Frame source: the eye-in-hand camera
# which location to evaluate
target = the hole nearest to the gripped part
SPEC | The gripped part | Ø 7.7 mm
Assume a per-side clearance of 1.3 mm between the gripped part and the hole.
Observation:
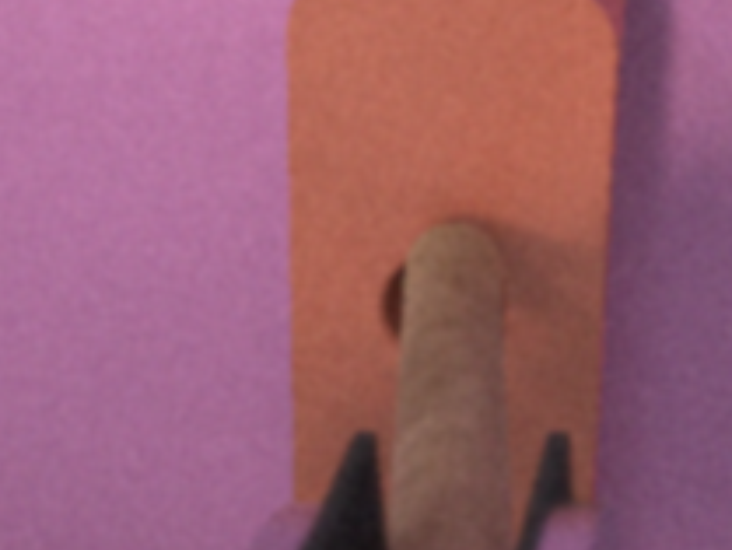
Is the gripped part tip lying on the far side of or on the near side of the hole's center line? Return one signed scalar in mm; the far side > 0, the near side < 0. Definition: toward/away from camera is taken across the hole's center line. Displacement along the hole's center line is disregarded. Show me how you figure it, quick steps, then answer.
Leading end at (453, 260), hole at (443, 309)
Gap along the axis ≈ 1.8 mm
Pushed straight in, it lands at (456, 251)
Its miss has a component of 59.6 px to the near side
Scale that way ≈ 10.5 px/mm
Offset = 59.6 / 10.5 = 5.7 mm
Answer: -5.7
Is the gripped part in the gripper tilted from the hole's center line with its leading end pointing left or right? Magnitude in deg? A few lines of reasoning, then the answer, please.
Leading end at (453, 260)
30 mm back along its center line: (451, 442)
If it were straight, that would be at (396, 446)
The difference has a component of 52.2 px right
At about 14.74 px/mm, that's 52.2 / 14.74 = 3.5 mm
Its rear end leans asin(3.5 / 30) = 7° that way, so its leading end points left
Answer: 7° left
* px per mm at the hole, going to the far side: 10.4
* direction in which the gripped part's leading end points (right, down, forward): [-0.18, -0.39, 0.90]
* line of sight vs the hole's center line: 28°
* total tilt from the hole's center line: 7°
